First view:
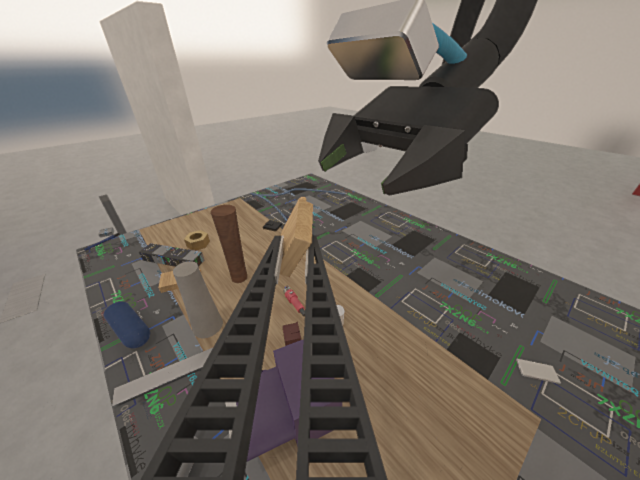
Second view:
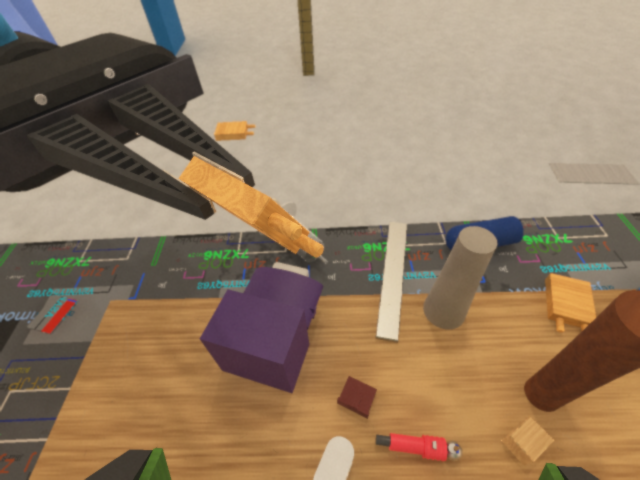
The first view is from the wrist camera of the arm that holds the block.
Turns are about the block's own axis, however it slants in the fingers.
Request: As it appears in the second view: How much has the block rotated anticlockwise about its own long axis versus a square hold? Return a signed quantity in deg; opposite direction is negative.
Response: +27
